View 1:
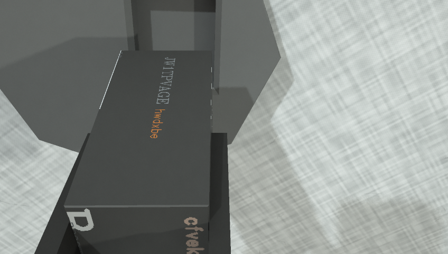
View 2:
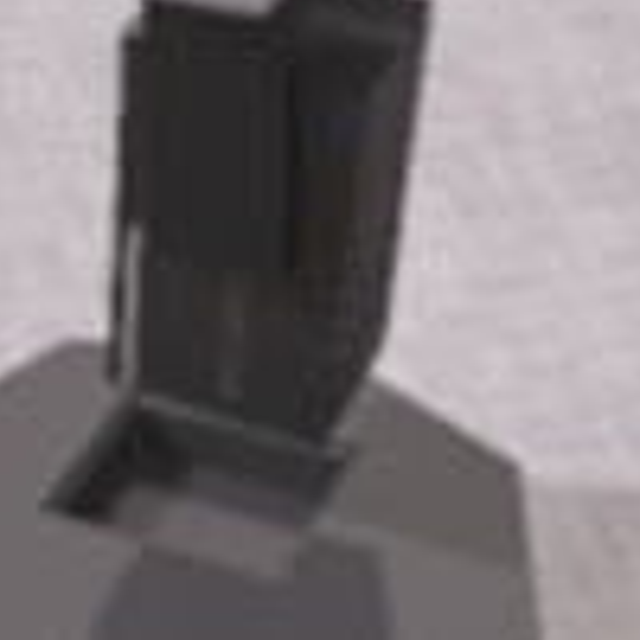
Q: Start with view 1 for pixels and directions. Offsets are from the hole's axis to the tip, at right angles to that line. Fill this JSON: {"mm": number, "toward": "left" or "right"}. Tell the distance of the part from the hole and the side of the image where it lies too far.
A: {"mm": 2.1, "toward": "right"}
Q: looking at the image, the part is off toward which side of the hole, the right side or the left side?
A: the right side
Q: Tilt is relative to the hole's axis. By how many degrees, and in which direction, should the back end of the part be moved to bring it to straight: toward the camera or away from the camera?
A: 4°, toward the camera
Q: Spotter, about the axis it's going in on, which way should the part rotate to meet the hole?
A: Clockwise
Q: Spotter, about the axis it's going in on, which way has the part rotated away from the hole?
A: Counterclockwise
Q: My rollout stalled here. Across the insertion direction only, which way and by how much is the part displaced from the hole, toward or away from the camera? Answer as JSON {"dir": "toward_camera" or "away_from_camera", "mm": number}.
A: {"dir": "away_from_camera", "mm": 6.8}
